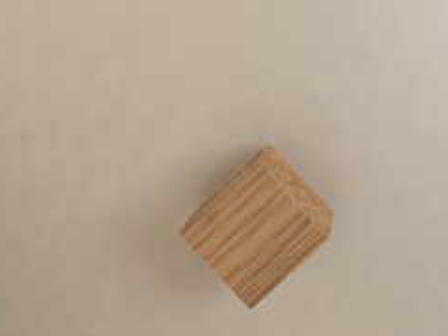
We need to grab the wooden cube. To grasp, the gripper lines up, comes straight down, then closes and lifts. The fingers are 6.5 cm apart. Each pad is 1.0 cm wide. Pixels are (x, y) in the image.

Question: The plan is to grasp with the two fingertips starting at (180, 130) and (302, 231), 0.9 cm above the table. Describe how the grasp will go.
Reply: A finger hits the wooden cube on the way in.
